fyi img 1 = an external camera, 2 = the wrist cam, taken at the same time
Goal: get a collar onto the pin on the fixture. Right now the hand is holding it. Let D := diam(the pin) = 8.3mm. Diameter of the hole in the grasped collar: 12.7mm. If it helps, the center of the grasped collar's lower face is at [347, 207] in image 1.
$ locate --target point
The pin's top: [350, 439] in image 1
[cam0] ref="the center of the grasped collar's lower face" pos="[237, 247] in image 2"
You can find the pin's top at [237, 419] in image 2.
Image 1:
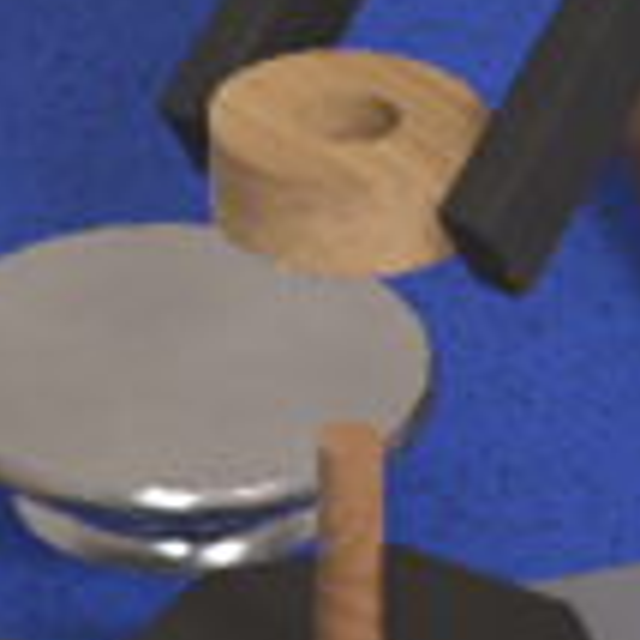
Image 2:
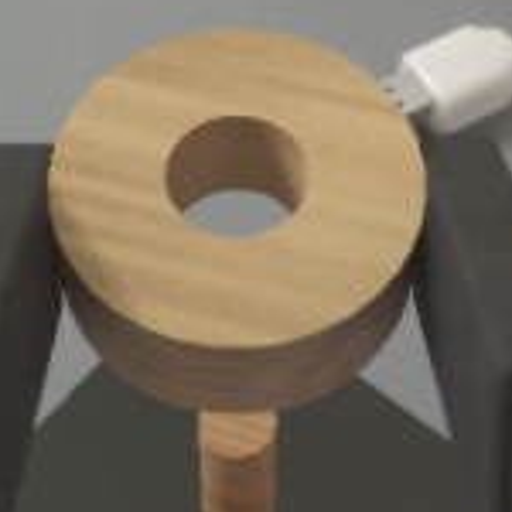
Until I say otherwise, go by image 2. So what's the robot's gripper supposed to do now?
It's lined up and straight, so slide it straight on.
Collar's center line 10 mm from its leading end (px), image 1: [348, 131]
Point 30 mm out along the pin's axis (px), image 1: [353, 225]
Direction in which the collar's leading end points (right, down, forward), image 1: [-0.07, 0.77, 0.63]
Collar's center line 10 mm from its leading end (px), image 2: [237, 186]
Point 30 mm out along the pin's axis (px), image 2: [235, 273]
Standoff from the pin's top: 32.8 mm
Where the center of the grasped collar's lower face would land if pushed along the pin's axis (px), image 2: [239, 410]
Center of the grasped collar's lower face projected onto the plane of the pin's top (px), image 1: [343, 442]
